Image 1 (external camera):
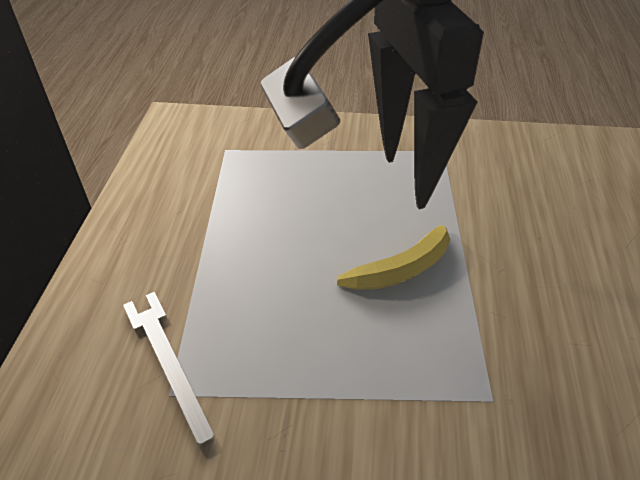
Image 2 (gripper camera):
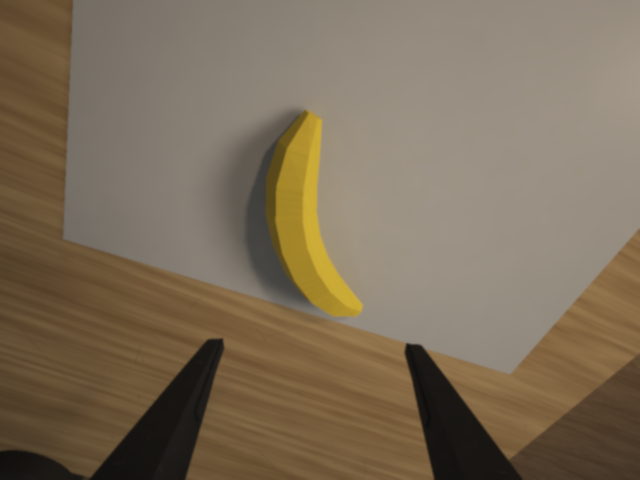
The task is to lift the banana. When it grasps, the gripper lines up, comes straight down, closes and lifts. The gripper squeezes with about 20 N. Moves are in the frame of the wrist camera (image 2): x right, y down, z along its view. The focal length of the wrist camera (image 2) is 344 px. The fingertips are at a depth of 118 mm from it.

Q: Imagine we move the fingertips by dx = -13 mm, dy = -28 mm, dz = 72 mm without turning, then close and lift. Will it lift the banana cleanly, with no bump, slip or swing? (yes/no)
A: no

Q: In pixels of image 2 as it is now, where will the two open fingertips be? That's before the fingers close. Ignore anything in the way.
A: [236, 252] and [348, 255]

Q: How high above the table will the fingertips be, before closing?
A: 31 mm

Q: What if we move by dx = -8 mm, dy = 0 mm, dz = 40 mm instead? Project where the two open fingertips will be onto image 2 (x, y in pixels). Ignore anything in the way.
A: [231, 316] and [366, 320]

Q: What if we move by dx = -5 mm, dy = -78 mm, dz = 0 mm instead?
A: [209, 115] and [391, 120]

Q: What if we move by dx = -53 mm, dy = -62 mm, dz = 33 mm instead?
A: [123, 179] and [266, 183]

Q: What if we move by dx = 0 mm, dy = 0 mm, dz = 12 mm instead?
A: [233, 334] and [396, 338]

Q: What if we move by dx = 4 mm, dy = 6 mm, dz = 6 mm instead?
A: [239, 354] and [411, 358]

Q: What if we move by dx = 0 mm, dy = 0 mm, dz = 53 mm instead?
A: [253, 310] and [378, 314]

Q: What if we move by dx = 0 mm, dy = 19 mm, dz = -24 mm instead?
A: [199, 439] and [426, 444]

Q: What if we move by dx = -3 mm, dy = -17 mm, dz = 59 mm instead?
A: [251, 275] and [371, 279]
